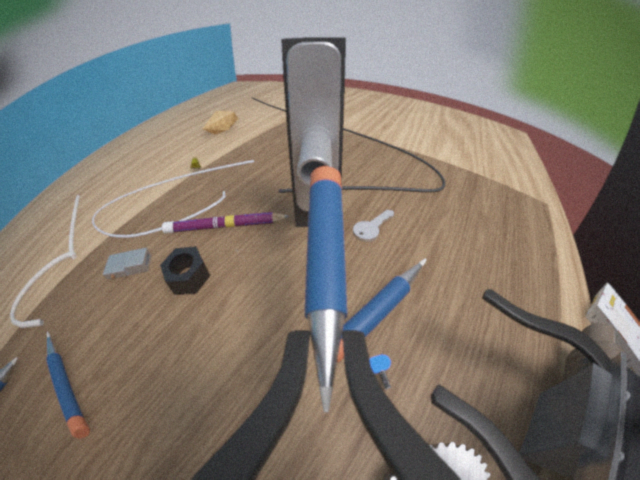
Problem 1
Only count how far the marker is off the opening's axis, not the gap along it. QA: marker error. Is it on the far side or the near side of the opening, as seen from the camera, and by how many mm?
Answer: Near side, 5.2 mm
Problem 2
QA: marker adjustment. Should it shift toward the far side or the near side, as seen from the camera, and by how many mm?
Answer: Far side, 5.2 mm
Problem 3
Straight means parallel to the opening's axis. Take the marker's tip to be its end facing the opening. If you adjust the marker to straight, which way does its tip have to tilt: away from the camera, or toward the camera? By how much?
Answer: Away from the camera, 10 degrees
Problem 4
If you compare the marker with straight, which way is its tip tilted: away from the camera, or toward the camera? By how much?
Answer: Toward the camera, 10 degrees
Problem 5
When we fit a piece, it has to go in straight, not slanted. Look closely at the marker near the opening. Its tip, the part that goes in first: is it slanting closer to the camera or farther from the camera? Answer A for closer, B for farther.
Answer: A
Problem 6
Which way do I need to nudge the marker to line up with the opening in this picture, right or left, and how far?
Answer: Left, 5.7 mm
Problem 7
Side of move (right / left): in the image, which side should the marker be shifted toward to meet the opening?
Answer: Left
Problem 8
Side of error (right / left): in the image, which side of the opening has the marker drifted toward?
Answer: Right
